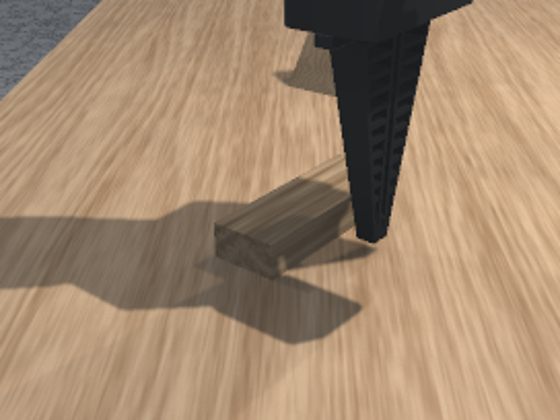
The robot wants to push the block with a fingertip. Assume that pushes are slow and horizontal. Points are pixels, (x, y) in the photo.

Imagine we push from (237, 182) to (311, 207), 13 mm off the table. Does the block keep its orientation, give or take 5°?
Yes.

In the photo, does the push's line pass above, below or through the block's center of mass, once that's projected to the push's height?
Through it

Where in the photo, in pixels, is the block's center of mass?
(308, 211)

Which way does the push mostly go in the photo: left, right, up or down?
right
